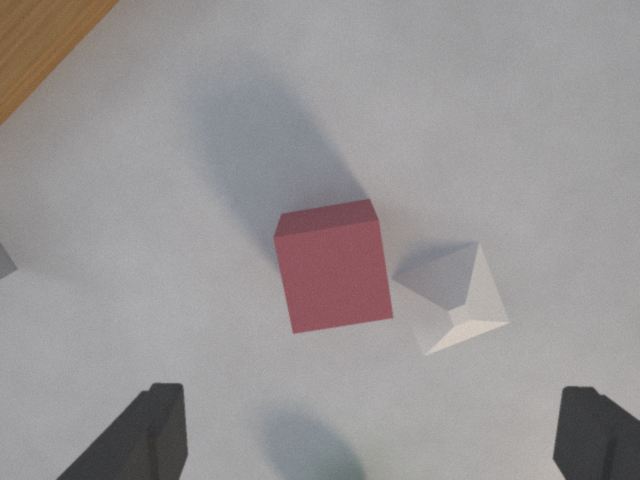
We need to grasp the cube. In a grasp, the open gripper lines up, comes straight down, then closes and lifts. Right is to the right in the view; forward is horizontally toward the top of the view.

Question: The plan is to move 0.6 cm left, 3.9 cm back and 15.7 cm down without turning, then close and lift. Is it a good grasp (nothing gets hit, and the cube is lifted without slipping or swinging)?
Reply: Yes.

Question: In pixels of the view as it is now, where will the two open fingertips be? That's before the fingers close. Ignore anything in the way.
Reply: (255, 300) and (402, 302)
